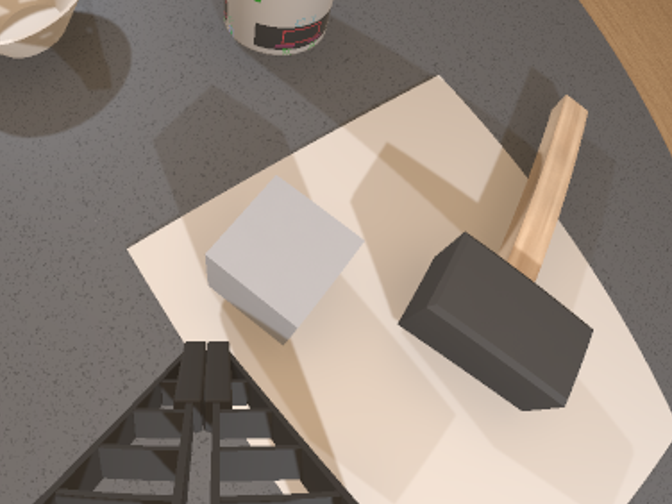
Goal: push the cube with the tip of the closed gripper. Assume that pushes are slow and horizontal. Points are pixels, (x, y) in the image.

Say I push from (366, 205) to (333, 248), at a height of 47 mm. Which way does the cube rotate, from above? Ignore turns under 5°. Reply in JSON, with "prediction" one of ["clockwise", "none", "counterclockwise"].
{"prediction": "clockwise"}
